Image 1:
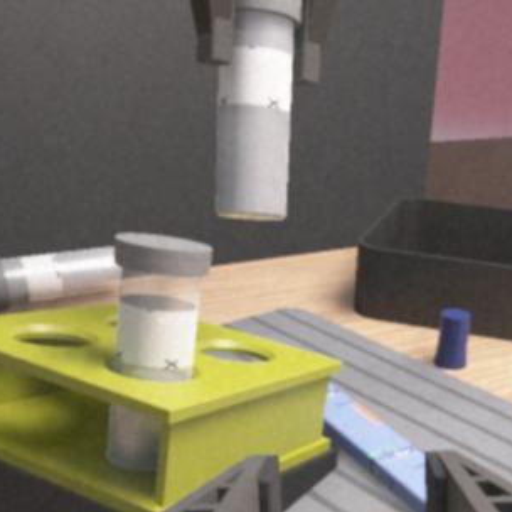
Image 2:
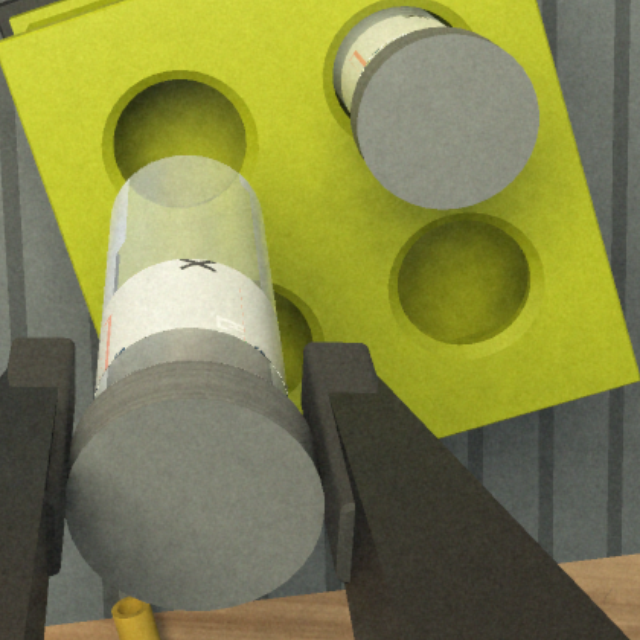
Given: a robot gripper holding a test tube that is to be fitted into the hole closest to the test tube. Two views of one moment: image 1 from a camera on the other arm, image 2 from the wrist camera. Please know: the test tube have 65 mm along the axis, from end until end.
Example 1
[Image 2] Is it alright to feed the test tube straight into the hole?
Not yet. Tilt the test tube's rear end 9° toward the top of the picture, pivoting on its tip. Then slide it straight in.
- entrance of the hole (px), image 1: (234, 350)
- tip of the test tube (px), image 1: (250, 217)
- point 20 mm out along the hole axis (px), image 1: (242, 291)
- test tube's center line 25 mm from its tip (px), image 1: (253, 135)
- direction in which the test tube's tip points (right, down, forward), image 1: [-0.06, 0.98, 0.17]
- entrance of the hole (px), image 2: (180, 147)
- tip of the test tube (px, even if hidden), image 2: (186, 221)
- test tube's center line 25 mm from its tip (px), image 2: (188, 308)
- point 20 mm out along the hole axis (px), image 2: (182, 176)
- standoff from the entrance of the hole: 43.8 mm
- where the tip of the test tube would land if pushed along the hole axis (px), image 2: (179, 148)
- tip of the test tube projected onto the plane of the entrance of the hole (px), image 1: (234, 350)
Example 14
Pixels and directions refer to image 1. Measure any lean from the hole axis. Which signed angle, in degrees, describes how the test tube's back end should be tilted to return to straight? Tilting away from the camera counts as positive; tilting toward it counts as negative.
-8°
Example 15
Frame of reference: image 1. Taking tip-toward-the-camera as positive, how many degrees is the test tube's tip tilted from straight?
8 degrees
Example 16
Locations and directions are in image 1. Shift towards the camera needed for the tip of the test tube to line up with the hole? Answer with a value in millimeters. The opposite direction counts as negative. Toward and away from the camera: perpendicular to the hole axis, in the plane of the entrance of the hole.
0.3
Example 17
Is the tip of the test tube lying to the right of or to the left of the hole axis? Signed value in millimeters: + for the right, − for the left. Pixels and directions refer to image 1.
-0.1
